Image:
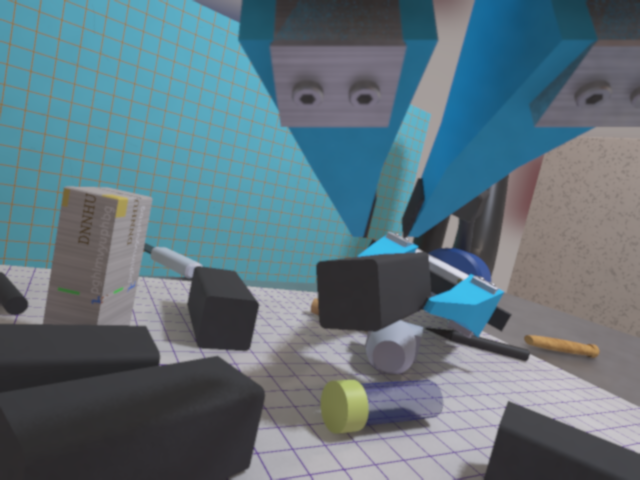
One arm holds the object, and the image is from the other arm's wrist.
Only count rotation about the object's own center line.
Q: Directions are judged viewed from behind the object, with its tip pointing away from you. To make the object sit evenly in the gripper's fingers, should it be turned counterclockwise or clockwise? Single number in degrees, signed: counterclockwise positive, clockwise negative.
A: 30
